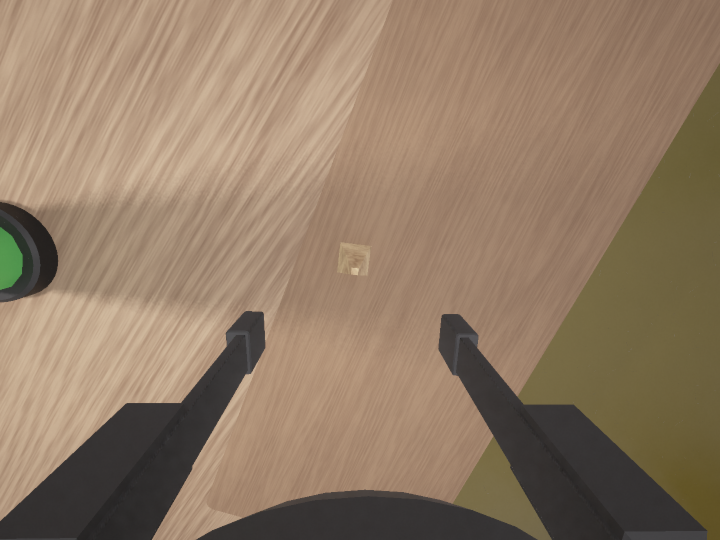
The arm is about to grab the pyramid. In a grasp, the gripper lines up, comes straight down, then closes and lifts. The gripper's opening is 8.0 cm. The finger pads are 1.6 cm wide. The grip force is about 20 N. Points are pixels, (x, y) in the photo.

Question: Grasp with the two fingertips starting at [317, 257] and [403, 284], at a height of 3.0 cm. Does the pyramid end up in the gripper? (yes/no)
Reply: yes
